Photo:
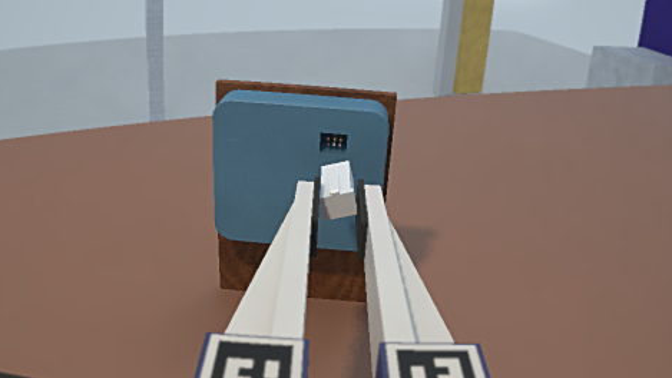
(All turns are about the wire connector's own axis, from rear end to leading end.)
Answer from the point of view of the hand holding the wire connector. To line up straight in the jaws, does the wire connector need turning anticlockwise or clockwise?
Clockwise
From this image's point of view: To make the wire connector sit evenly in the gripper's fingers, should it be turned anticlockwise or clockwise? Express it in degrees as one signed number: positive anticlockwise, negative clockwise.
-16.5
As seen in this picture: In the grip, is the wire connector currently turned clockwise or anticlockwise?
Anticlockwise
